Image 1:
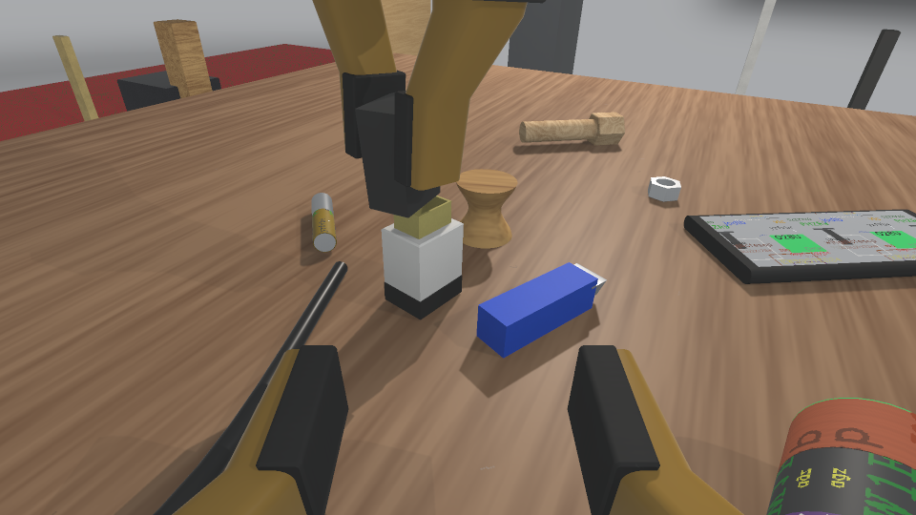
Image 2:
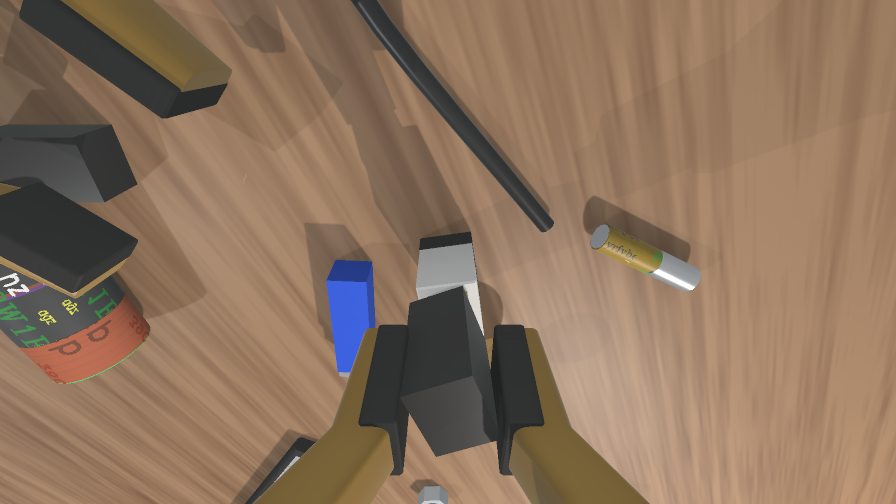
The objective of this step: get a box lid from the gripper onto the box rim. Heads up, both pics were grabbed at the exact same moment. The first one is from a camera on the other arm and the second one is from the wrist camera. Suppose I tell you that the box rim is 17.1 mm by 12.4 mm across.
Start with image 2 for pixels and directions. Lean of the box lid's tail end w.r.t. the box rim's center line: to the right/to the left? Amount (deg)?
Right, 1 degree
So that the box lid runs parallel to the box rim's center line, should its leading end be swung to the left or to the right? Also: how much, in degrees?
Right, 1 degree
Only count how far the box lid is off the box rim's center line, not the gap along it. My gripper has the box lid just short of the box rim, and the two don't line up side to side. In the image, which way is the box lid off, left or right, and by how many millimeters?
Left, 0.9 mm
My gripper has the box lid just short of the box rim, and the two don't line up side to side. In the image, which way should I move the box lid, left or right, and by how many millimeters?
Right, 0.9 mm
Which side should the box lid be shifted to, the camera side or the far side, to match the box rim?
The far side, 8.0 mm.
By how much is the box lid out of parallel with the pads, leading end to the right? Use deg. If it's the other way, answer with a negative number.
-2
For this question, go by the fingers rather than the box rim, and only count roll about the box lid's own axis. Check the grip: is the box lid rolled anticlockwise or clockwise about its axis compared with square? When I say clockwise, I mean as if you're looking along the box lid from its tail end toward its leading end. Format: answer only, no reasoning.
Anticlockwise
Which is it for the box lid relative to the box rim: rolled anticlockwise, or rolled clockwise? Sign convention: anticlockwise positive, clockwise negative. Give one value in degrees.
12
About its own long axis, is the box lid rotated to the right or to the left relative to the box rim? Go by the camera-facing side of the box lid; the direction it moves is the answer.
Left
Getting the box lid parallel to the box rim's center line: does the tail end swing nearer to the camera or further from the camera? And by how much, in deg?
Further, 4 degrees
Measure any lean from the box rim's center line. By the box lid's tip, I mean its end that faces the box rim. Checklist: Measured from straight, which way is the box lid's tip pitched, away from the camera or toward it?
The tip is pitched 4° away from the camera.
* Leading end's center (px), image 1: (405, 201)
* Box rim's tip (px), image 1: (422, 203)
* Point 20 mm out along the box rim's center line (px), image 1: (422, 149)
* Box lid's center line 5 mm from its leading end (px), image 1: (404, 187)
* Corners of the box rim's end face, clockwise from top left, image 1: (393, 205), (426, 191), (451, 200), (418, 216)
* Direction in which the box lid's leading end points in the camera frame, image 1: [0.03, 0.83, 0.55]
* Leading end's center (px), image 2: (448, 321)
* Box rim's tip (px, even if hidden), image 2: (451, 333)
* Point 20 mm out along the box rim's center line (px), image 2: (453, 386)
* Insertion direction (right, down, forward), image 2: [-0.02, -0.52, 0.85]
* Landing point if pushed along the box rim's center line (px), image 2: (448, 313)
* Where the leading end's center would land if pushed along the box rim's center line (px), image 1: (406, 210)
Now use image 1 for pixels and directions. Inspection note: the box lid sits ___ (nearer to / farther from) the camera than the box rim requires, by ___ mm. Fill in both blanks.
Nearer to, 5.6 mm
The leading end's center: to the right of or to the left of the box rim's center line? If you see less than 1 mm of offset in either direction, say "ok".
Left
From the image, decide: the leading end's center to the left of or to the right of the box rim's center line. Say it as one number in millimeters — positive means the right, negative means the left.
-5.8
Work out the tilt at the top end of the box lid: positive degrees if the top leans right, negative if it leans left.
-4°
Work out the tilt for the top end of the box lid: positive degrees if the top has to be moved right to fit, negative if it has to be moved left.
+4°
